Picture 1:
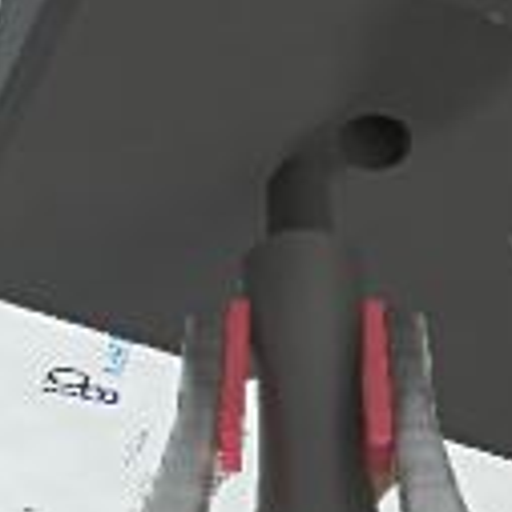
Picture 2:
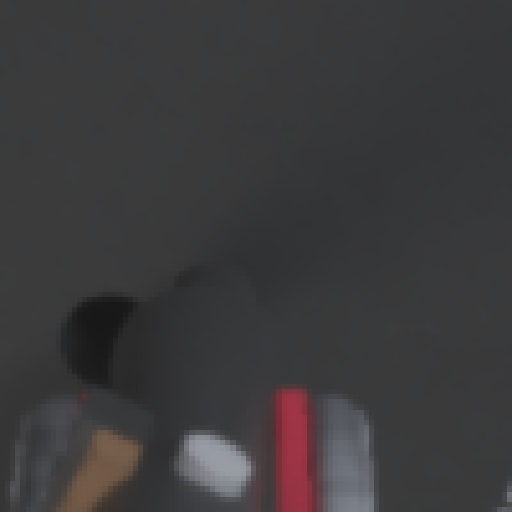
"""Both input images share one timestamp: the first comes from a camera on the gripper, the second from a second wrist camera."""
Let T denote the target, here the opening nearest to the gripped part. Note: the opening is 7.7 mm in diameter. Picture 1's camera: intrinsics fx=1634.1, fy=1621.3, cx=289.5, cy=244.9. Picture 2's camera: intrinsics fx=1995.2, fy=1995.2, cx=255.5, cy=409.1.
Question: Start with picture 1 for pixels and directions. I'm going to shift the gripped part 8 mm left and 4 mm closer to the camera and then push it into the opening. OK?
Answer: Not yet. That move goes the wrong way. Tilt the gripped part's tail end 3 degrees left, pivoting on its tip. Shift the gripped part 8 mm right and 4 mm closer to the camera. Then guide it straight in.
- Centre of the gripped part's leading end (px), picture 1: (296, 172)
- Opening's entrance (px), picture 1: (374, 143)
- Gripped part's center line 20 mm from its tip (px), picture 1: (305, 315)
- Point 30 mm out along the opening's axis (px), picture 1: (382, 367)
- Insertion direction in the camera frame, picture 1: [0.01, -0.72, 0.70]
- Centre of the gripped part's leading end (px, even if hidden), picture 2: (214, 293)
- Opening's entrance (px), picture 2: (111, 342)
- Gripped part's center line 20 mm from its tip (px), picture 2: (196, 403)
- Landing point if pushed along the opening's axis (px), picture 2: (214, 292)
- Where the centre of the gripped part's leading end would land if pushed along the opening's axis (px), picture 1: (296, 171)
